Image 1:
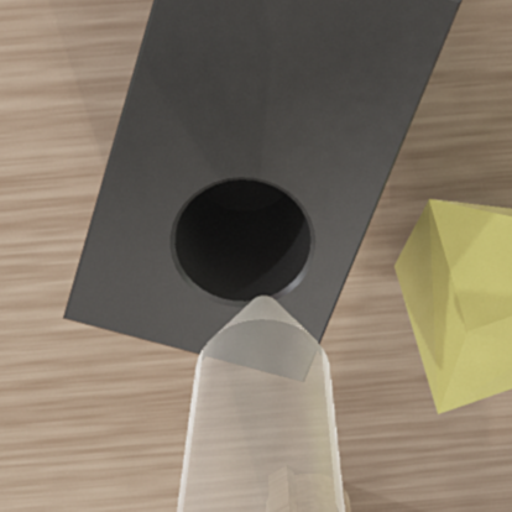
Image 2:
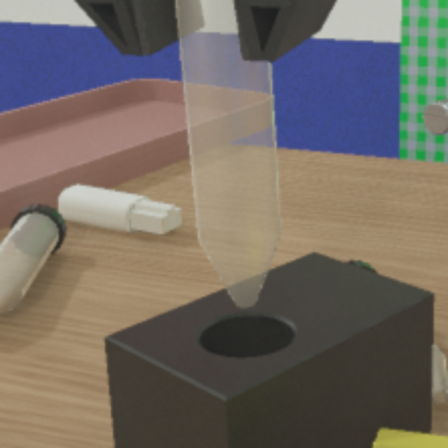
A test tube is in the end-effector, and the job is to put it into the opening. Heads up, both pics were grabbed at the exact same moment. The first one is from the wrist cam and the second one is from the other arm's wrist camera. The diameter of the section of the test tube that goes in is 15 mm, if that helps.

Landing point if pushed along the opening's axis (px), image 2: (247, 346)
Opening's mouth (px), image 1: (242, 244)
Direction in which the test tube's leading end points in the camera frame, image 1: [-0.01, -0.39, 0.92]

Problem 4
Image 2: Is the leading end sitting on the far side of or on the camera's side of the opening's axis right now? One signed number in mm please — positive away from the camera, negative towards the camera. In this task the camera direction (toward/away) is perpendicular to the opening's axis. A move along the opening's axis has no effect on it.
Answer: -5.3

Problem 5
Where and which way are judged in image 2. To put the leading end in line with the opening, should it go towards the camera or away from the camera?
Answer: Away
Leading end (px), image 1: (263, 308)
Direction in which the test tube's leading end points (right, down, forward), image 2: [0.04, 0.94, 0.33]

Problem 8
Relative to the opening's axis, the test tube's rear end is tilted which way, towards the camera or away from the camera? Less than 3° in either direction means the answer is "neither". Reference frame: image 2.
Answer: neither

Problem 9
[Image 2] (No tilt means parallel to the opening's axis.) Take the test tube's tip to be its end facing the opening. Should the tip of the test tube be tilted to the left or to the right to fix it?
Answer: The tip should be tilted to the left.

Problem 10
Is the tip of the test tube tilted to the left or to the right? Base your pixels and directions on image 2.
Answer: The tip is tilted to the right.
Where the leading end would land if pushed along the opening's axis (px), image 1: (263, 274)
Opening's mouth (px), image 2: (247, 333)
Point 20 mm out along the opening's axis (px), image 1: (241, 326)
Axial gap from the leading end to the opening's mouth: 8.9 mm
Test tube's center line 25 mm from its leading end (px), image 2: (235, 175)
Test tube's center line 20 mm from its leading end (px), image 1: (262, 415)
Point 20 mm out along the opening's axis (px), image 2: (243, 236)
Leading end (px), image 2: (245, 303)
